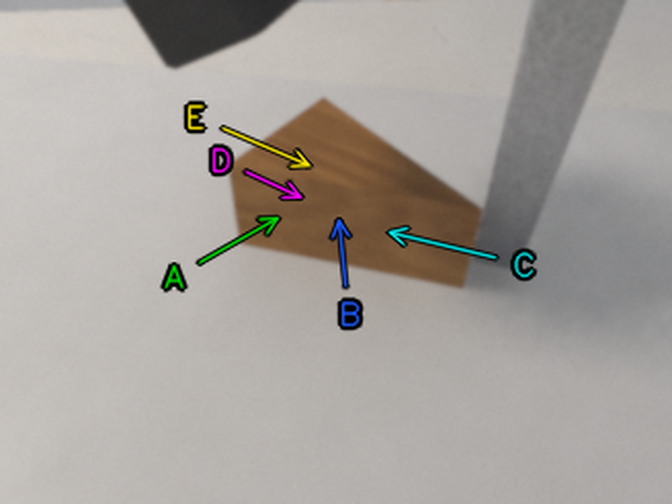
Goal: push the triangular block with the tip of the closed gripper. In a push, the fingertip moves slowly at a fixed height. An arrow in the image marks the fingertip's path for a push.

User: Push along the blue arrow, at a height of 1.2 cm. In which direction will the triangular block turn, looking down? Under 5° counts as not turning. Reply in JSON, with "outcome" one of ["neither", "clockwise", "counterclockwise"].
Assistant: {"outcome": "neither"}
